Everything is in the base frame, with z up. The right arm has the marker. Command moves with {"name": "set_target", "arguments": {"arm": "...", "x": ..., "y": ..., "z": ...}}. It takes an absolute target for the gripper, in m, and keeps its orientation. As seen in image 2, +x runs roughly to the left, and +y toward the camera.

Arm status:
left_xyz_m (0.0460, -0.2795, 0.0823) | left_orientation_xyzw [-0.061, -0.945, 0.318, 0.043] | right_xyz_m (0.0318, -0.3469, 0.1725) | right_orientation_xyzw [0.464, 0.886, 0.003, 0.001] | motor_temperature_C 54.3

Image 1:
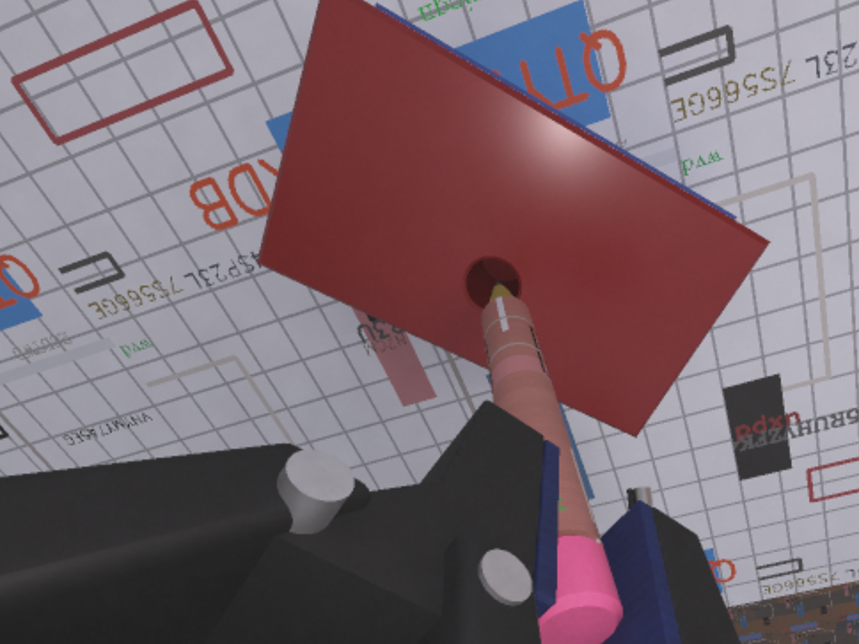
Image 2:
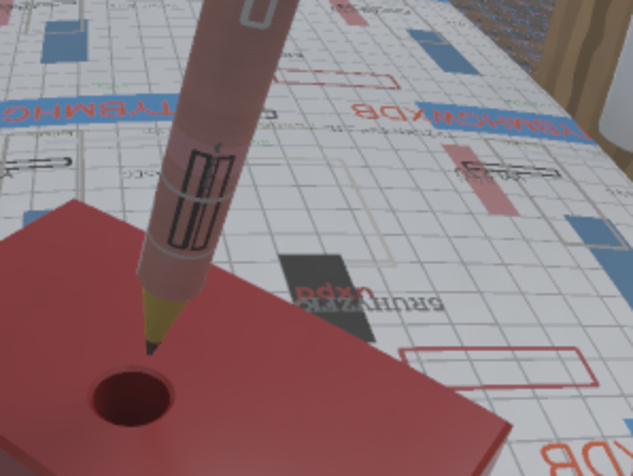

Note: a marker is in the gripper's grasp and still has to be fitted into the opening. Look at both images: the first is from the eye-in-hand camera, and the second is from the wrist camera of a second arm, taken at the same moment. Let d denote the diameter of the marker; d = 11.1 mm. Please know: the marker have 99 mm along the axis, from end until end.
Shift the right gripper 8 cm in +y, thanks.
{"name": "set_target", "arguments": {"arm": "right", "x": 0.0318, "y": -0.2669, "z": 0.1725}}
